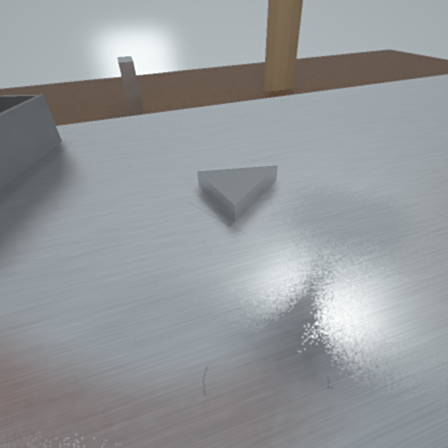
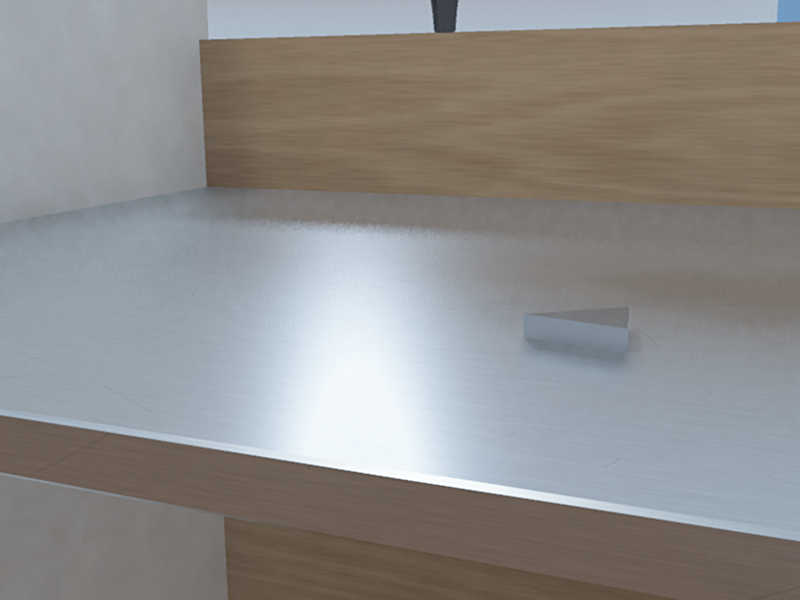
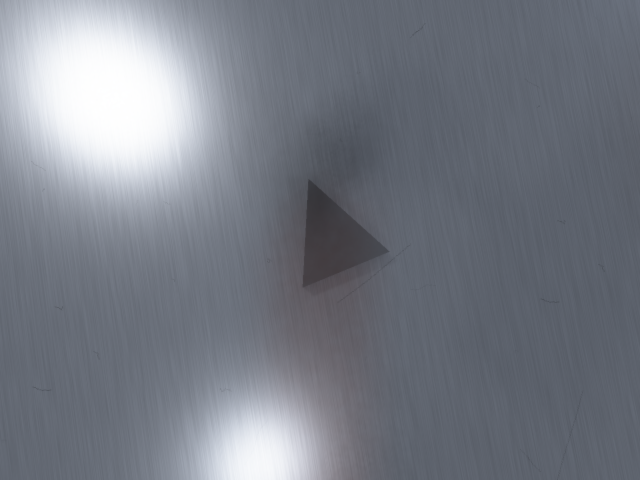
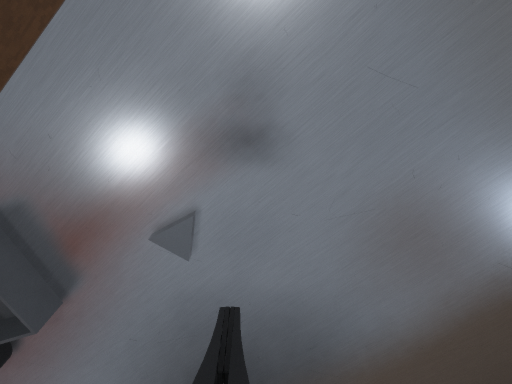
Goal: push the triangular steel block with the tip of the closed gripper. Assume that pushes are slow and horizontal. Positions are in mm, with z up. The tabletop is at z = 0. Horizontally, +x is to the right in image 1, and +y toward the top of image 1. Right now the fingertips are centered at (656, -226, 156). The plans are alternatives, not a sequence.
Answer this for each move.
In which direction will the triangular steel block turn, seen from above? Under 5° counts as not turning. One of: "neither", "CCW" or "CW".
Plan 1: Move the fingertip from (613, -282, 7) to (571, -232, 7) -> CCW
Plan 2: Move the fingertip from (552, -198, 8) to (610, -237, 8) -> CW
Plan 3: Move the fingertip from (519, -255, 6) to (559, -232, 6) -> CW
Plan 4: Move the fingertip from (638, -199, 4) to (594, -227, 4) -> neither
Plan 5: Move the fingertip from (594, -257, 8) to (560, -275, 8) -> CW
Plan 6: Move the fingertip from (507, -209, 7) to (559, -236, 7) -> neither
